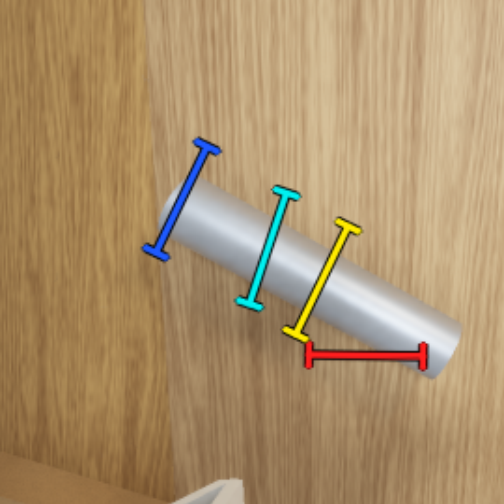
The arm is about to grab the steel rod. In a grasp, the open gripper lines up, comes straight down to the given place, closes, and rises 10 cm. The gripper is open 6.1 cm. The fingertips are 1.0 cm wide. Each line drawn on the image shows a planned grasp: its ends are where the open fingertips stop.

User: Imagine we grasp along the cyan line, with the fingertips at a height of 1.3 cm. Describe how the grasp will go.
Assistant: It swings in the fingers, since they grip too far from its center of mass.
